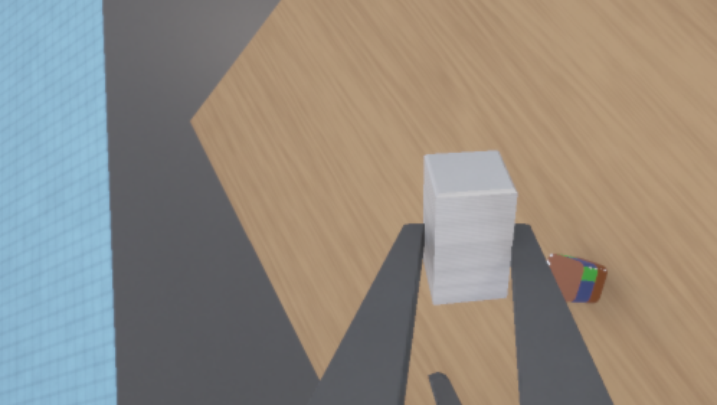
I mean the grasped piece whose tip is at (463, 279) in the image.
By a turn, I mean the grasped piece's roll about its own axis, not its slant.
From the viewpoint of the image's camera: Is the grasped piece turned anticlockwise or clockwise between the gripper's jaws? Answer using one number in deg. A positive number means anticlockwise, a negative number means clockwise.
12
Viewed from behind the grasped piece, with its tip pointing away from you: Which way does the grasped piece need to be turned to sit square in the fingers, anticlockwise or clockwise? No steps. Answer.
clockwise
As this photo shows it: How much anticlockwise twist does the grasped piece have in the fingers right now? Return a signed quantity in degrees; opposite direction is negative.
12
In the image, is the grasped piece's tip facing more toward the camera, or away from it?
away
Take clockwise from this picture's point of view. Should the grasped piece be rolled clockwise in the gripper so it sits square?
yes
